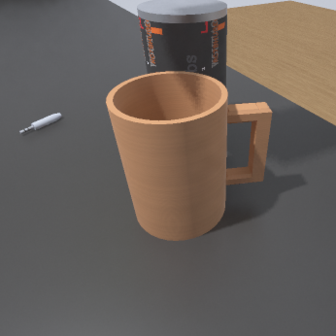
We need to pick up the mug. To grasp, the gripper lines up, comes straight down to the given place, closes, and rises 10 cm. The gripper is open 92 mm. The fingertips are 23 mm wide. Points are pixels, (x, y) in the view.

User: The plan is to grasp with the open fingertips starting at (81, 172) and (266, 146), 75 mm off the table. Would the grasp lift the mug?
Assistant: No.
